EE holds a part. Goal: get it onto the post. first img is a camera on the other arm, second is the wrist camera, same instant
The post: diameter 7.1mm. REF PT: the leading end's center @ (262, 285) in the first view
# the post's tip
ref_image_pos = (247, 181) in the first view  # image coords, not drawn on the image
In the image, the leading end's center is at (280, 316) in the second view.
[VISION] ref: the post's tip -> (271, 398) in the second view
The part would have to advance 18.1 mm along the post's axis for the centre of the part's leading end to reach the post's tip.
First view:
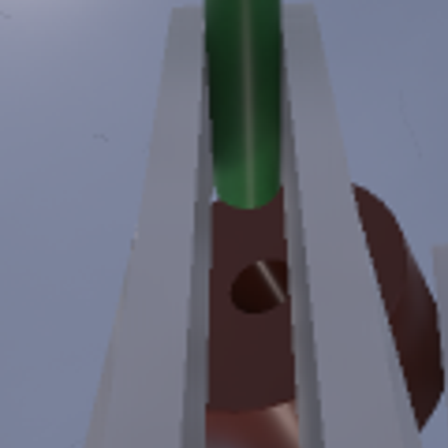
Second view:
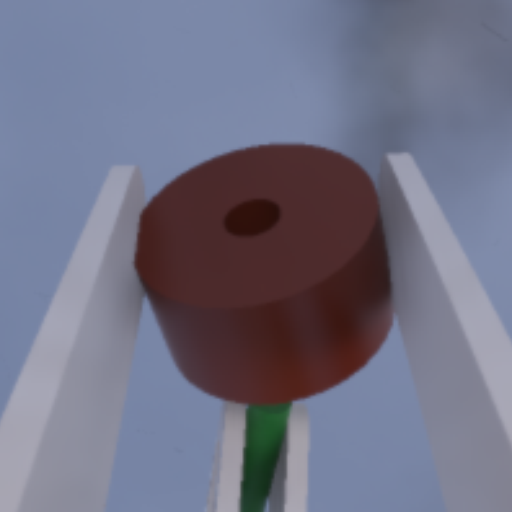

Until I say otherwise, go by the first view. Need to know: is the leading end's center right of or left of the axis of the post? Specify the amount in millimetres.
1.5 mm right

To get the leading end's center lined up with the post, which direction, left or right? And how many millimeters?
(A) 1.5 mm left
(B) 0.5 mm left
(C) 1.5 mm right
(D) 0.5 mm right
A

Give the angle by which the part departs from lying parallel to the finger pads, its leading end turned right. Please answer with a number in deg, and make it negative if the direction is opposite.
-10

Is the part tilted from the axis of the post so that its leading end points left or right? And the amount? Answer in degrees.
21° left

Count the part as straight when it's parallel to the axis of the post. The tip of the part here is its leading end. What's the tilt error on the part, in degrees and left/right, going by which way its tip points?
21° left

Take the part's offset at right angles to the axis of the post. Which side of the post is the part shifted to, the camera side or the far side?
The camera side, 1.0 mm.

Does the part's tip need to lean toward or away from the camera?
It needs to lean toward the camera.

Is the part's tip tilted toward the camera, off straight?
No.

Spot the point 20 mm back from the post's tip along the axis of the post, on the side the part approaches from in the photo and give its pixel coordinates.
(249, 288)

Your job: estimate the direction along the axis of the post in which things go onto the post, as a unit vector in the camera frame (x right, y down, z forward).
[-0.07, -0.77, -0.63]

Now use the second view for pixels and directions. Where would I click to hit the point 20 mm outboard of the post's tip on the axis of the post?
(292, 302)

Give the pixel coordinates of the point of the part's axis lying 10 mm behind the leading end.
(266, 267)

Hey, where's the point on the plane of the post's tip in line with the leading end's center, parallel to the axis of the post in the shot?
(261, 401)

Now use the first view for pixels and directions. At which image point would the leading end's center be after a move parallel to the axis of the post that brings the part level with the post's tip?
(261, 188)

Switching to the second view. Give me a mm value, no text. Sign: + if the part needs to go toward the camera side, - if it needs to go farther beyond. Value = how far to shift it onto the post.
-1.2
